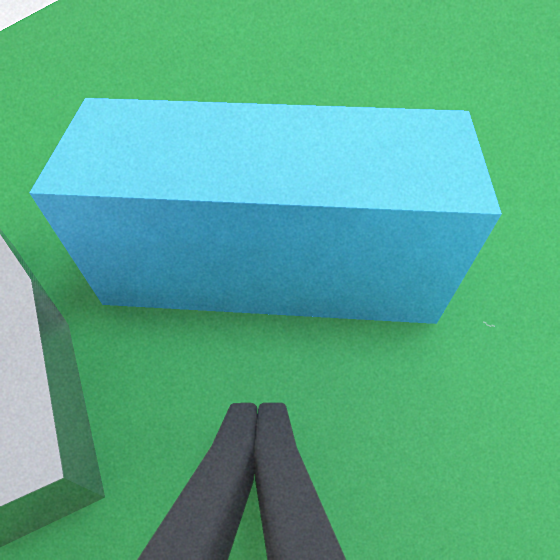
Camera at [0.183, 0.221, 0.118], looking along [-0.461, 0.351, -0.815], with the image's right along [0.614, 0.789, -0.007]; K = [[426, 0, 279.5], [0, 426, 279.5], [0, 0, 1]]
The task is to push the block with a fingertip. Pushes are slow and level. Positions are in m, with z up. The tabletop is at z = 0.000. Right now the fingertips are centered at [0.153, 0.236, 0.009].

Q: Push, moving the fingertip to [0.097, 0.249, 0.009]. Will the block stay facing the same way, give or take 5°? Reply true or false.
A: false

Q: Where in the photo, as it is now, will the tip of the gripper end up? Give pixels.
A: [189, 261]

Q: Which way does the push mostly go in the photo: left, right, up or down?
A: up

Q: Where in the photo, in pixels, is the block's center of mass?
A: [269, 216]

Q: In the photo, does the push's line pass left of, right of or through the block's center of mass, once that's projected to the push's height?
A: Left of it
